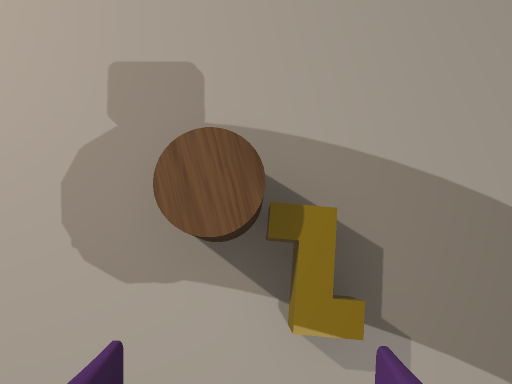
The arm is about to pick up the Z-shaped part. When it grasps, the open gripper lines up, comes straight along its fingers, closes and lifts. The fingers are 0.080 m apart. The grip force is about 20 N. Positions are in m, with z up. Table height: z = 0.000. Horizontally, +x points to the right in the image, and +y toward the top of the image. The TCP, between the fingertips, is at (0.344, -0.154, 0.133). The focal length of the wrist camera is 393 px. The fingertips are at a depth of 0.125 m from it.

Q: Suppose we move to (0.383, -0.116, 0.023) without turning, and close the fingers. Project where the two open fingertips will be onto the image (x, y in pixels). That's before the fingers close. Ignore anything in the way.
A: (248, 250) and (379, 253)

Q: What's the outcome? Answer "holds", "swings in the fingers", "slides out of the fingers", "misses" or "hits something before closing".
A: holds

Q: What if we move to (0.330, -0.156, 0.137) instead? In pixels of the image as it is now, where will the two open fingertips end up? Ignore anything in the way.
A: (71, 376) and (333, 381)

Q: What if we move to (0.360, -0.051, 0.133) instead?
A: (183, 64) and (403, 70)
